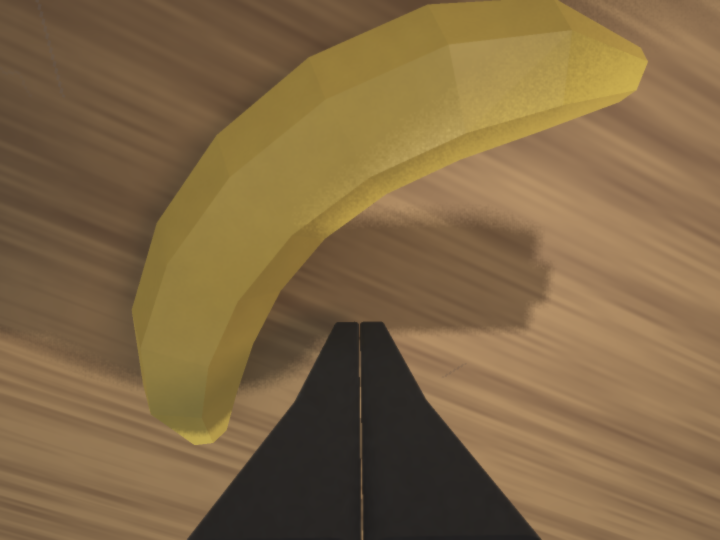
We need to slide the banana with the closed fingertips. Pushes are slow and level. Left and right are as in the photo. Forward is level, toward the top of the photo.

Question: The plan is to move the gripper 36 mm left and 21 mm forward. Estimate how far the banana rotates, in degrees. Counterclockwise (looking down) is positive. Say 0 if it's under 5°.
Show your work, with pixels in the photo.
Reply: The push goes from (359, 332) to (201, 251).
In the photo, it goes mostly left.
The center of mass is at (302, 215).
The push's line passes below the center of mass.
Pushing left, below the center of mass, turns it clockwise.
Answer: -23

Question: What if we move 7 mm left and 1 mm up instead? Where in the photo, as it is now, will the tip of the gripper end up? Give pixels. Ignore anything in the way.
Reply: (330, 335)
